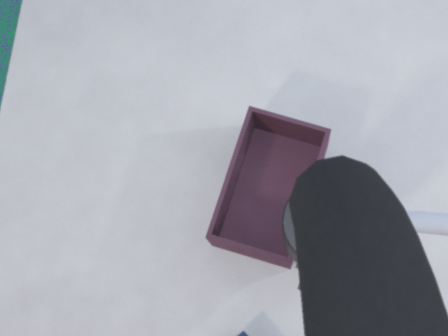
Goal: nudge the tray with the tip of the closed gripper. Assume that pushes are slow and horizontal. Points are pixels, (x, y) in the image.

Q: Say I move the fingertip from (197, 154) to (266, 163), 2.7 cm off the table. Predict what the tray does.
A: It slides, and turns clockwise by about 15° (seen from above).
